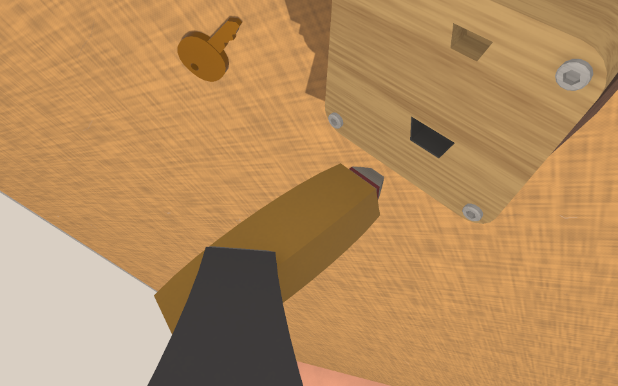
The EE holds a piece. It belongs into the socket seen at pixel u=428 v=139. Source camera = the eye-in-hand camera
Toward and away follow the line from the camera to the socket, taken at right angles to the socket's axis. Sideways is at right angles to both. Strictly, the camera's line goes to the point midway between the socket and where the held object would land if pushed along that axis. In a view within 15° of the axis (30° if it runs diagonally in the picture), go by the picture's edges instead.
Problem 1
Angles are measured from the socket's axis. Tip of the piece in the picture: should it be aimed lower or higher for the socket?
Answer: higher
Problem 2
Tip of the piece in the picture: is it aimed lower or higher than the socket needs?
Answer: lower
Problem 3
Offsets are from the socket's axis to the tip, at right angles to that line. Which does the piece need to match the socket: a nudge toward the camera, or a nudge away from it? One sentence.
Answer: It needs a nudge toward the camera.
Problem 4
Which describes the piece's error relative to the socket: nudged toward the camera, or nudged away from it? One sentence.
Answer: It's nudged away from the camera.
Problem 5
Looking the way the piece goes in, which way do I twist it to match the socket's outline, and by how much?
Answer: Clockwise, 16°
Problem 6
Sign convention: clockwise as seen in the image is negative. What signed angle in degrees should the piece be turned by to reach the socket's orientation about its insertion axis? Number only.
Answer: -16
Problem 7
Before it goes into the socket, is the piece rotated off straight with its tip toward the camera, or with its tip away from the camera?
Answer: It's rotated with its tip toward the camera.
